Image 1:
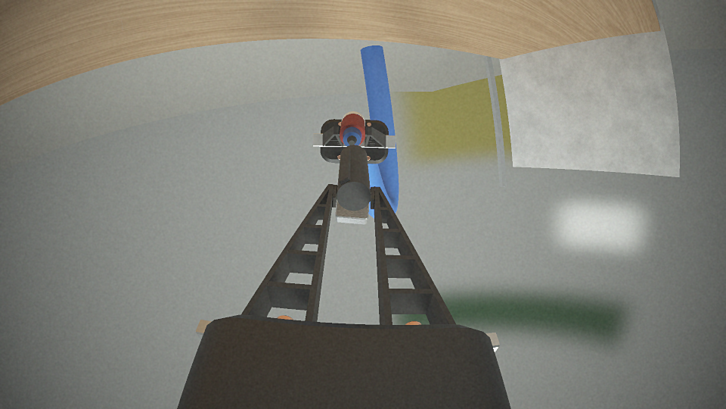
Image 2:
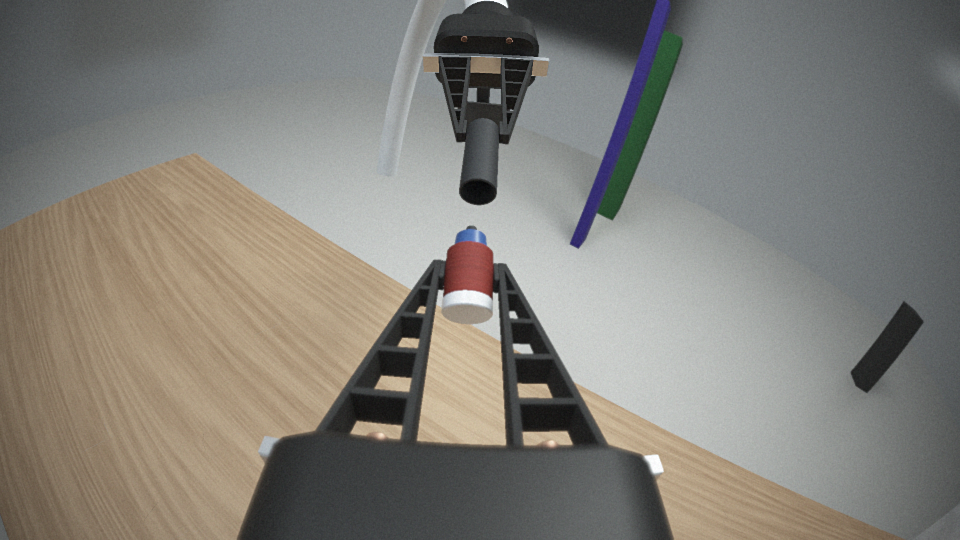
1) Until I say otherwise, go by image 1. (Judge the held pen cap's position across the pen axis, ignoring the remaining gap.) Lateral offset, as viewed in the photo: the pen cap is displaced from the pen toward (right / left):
Right
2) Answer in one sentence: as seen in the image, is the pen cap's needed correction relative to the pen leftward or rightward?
Its needed correction is leftward.
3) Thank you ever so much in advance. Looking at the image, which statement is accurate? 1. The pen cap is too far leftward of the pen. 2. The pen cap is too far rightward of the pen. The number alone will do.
2
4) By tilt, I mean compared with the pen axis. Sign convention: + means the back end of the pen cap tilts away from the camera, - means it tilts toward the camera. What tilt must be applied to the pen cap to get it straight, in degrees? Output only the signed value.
+4
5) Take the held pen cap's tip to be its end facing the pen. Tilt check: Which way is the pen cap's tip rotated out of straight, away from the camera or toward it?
The tip is rotated 4° away from the camera.
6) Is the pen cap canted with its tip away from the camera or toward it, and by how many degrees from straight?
Tip away from the camera, 4°
